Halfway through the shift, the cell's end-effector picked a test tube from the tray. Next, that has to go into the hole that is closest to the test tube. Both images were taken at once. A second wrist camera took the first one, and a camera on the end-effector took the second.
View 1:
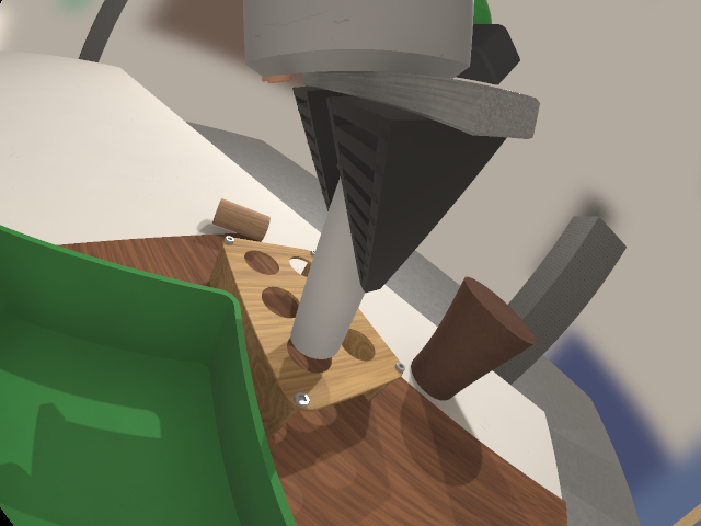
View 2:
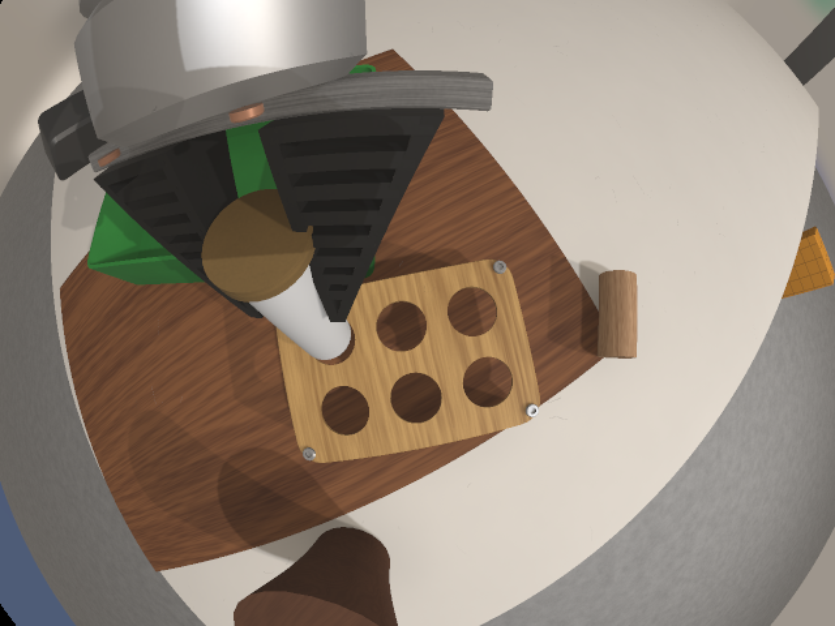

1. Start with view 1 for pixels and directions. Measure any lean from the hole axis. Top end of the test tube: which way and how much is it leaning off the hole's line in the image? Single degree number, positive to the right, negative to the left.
-11°
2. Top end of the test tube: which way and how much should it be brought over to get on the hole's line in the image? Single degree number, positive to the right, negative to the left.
11°
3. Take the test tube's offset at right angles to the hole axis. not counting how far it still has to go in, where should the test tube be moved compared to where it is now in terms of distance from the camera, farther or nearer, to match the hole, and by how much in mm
farther, 1 mm
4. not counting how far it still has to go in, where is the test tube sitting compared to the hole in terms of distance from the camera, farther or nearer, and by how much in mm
nearer, 1 mm
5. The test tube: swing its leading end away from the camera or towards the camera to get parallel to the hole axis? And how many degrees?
towards, 5°
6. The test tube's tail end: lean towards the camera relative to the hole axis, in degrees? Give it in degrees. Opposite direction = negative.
+5
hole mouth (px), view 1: (310, 352)
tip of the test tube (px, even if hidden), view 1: (315, 341)
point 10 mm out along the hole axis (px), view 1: (319, 339)
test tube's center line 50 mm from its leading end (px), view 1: (351, 244)
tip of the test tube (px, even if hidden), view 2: (325, 334)
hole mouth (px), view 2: (330, 339)
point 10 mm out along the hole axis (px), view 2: (324, 338)
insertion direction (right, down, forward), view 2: [-0.01, 0.17, 0.98]
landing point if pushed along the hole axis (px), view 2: (331, 336)
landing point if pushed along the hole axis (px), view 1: (307, 352)
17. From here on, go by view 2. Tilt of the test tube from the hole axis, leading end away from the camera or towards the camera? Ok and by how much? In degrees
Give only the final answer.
away, 1°
